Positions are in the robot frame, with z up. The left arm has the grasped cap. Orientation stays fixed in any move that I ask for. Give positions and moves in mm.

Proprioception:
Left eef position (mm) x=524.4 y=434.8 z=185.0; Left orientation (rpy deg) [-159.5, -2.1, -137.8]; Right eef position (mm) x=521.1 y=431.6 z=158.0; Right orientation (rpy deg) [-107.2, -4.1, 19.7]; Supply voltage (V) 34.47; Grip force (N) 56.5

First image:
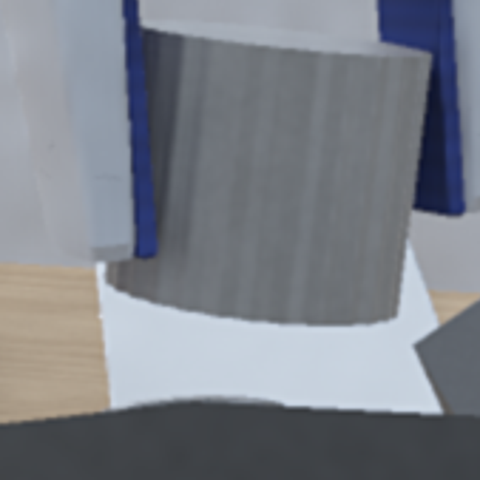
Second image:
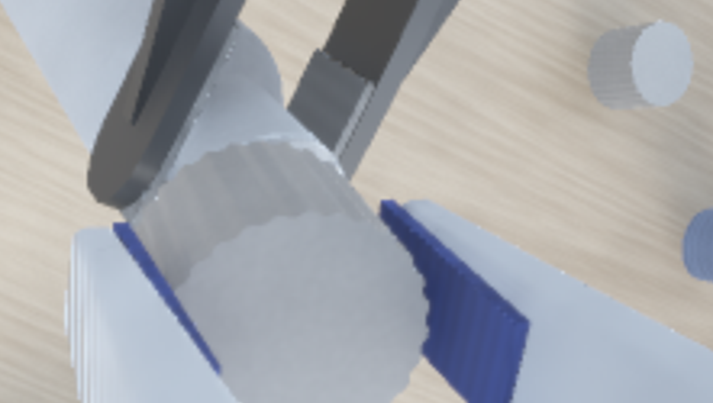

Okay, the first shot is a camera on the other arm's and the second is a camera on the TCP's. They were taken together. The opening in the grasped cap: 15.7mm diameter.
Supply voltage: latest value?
34.47 V
